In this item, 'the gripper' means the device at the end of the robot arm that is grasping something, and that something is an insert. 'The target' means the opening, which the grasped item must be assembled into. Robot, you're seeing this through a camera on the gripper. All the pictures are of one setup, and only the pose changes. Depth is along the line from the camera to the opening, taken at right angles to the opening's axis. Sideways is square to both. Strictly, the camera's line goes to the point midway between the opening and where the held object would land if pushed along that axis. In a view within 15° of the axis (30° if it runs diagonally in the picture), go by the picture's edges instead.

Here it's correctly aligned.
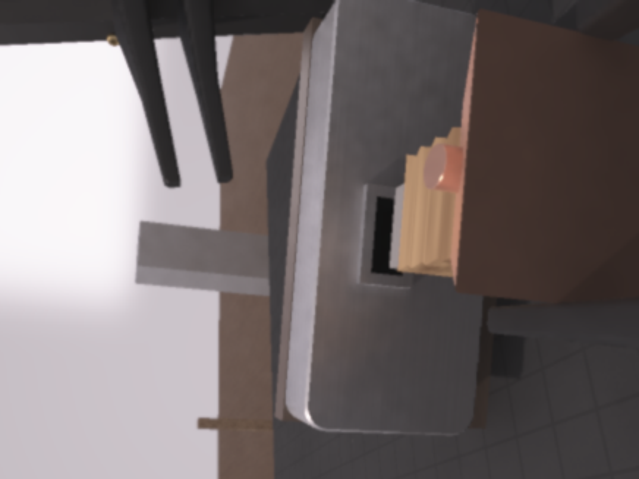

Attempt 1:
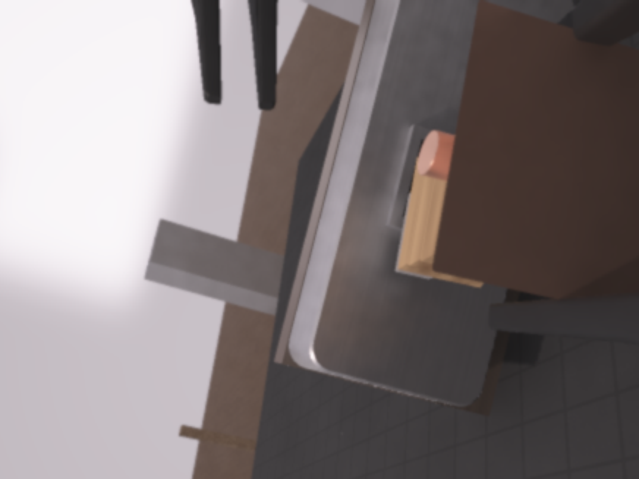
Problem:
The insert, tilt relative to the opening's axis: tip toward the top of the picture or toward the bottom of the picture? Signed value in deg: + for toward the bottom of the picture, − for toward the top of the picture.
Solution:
3

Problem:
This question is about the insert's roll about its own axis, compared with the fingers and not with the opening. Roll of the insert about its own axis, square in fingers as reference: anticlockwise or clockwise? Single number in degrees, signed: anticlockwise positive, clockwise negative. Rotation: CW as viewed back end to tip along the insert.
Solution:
-6

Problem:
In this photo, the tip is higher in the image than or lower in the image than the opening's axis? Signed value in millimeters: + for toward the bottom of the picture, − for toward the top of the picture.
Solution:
12.0

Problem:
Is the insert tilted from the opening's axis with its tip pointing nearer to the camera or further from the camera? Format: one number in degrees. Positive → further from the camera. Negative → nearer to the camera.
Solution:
3

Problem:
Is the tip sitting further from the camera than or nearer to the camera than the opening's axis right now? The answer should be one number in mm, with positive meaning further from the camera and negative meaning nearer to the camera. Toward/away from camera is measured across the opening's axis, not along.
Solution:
-9.4
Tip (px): (417, 237)
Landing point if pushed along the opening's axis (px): (413, 238)
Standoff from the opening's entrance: 2.2 mm

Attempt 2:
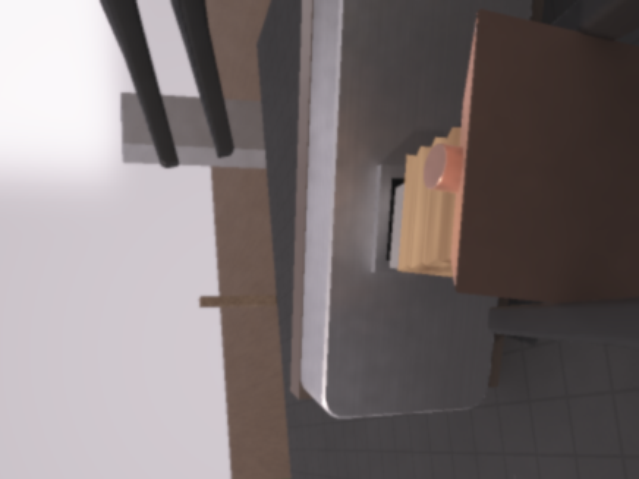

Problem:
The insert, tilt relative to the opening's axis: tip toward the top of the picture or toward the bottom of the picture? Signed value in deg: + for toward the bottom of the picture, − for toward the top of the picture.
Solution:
11

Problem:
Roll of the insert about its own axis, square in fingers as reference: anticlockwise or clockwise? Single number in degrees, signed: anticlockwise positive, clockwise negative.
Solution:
0

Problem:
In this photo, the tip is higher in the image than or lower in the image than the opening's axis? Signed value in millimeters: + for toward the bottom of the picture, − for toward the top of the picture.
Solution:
2.5

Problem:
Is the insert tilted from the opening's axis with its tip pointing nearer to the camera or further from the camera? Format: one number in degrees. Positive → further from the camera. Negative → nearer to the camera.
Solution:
1

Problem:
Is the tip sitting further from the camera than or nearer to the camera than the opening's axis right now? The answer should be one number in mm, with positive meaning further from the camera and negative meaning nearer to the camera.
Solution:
-0.1
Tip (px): (408, 230)
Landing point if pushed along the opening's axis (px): (404, 230)
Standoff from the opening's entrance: 2.2 mm
